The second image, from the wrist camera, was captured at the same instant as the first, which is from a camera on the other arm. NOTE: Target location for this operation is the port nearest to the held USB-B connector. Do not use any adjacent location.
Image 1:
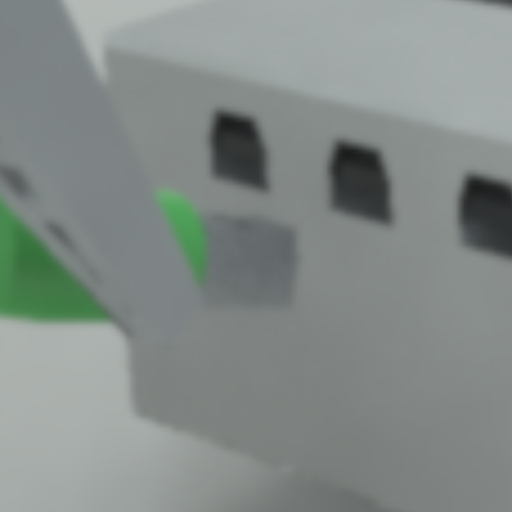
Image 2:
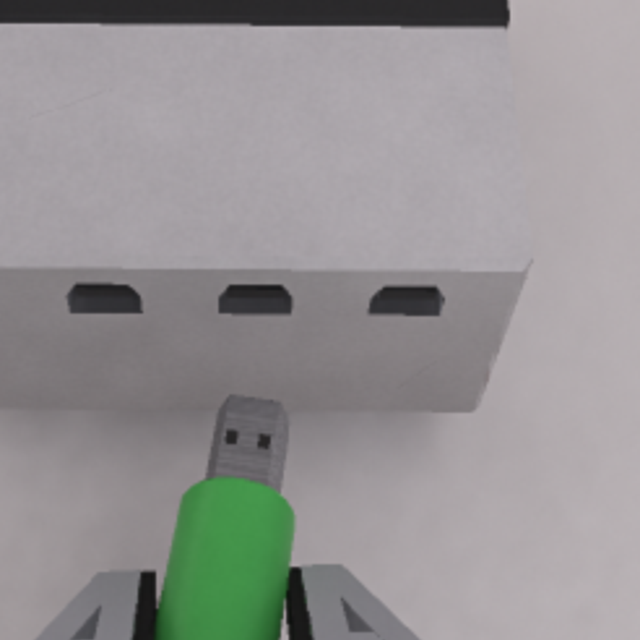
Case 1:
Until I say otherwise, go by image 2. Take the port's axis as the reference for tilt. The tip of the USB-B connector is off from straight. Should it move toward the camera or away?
toward

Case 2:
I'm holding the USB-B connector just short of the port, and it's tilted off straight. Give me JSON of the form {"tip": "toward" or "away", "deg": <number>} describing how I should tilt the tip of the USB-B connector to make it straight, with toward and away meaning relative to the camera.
{"tip": "toward", "deg": 17}

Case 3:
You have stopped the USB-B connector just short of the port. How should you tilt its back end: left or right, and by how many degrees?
Right, 8°

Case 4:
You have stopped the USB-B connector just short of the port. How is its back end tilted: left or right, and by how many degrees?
Left, 8°

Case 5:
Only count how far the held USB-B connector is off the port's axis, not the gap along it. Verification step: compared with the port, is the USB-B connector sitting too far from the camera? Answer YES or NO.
YES

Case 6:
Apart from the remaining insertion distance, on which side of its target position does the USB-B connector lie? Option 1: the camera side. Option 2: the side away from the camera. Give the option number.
2

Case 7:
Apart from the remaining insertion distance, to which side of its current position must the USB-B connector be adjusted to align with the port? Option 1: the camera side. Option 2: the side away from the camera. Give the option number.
1
